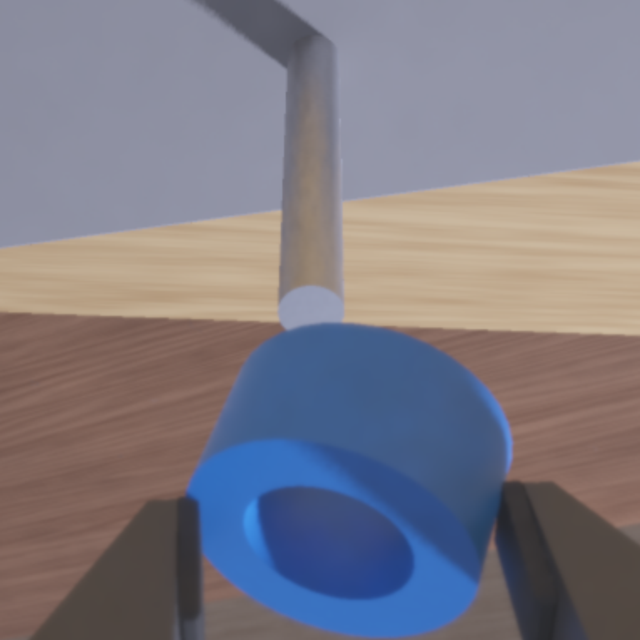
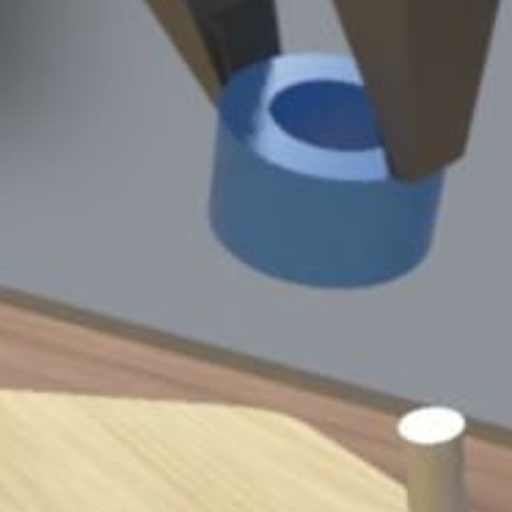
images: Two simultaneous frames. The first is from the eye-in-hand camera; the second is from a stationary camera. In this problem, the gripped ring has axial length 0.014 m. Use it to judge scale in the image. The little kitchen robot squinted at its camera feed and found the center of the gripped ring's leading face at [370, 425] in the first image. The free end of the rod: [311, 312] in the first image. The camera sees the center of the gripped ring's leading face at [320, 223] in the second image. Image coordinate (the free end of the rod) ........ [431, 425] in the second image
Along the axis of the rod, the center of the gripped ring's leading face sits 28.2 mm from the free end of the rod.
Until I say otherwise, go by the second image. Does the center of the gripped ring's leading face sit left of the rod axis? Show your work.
Leading end at [320, 223], rod at [431, 425]
Gap along the axis ≈ 28.2 mm
Pushed straight on, it lands at [343, 437]
Its miss has a component of 88.9 px left
Scale that way ≈ 8.28 px/mm
Offset = 88.9 / 8.28 = 10.7 mm
Answer: Yes
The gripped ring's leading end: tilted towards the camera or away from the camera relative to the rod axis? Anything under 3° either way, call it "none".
Away
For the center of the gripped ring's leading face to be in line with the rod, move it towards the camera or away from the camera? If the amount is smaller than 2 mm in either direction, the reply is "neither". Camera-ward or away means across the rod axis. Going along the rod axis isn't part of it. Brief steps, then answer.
The second image: leading end at [320, 223], rod at [431, 425]
The first image: leading end at [370, 425], rod at [311, 312]
Let g be the gap along the axis, d the offset away from the second image's camera, and s the offset to the right in the second image
s ≈ -10.7 mm
In the second image it looks 23.9 mm out along the axis: 0.87 g + 0.5 d + 0.01 s = 23.9
In the first image it looks 5.5 mm across the axis (right is positive): 0.81 d - 0.58 s = 5.5
Solving: g = 28.1 mm, d = -0.9 mm
Answer: neither
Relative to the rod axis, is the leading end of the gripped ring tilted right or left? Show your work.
Leading end at [320, 223]
10 mm back along its center line: [331, 148]
If it were straight, that would be at [311, 141]
The difference has a component of 20.0 px right
At about 9.01 px/mm, that's 20.0 / 9.01 = 2.2 mm
Its rear end leans asin(2.2 / 10) = 13° that way, so its leading end points left
Answer: Left
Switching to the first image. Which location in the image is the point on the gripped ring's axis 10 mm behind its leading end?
[341, 507]
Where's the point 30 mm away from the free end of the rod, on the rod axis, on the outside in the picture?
[309, 507]
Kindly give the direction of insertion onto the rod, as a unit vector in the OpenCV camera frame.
[0.07, -0.67, 0.74]
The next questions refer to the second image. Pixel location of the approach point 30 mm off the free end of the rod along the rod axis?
[412, 196]
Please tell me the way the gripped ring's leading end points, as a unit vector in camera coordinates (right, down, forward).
[-0.10, 0.76, 0.64]
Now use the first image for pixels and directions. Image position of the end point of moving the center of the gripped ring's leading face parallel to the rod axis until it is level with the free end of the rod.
[362, 244]
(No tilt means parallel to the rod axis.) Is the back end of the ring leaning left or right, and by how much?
Left, 16°
